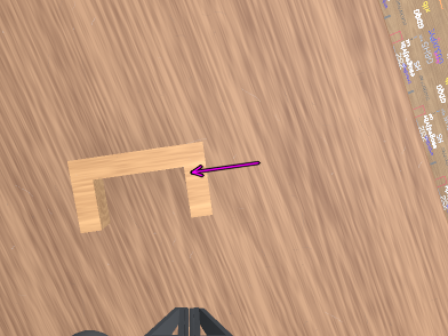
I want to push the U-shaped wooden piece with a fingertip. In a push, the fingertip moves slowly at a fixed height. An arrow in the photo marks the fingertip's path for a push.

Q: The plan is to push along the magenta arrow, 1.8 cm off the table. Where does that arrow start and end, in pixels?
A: From (258, 162) to (192, 172)

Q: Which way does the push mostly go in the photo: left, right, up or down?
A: left

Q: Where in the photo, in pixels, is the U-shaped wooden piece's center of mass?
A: (141, 176)

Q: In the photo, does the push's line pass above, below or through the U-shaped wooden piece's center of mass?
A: Through it

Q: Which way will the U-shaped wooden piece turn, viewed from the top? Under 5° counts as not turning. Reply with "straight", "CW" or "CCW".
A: straight
